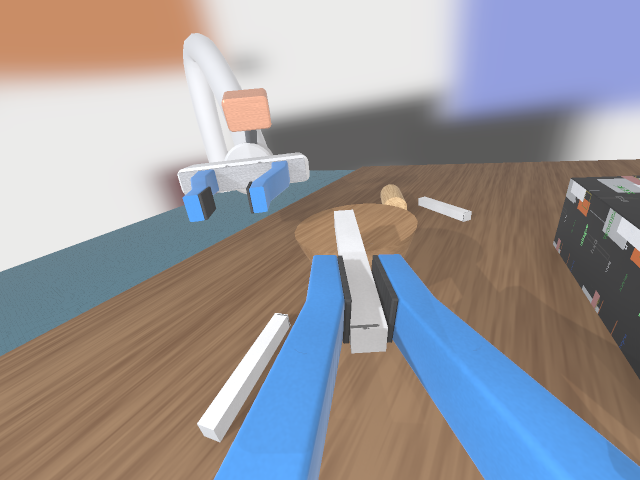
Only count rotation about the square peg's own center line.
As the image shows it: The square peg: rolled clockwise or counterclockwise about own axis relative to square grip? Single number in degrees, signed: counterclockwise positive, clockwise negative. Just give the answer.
4

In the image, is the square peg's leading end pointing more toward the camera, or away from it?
away
